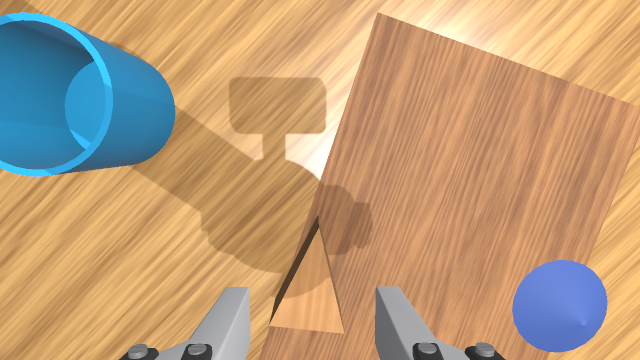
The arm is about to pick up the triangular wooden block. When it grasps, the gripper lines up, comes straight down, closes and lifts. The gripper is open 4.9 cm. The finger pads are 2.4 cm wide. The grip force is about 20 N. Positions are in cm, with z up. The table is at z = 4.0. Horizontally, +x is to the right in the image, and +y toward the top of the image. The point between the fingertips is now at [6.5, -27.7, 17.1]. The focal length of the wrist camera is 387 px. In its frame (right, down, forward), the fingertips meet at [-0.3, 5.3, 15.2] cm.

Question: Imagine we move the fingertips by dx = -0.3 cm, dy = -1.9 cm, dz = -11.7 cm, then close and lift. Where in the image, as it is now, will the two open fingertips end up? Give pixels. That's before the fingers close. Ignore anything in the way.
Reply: [273, 267] and [343, 267]

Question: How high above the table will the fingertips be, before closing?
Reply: 1.4 cm

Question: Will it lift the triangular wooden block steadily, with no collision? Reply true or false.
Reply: true
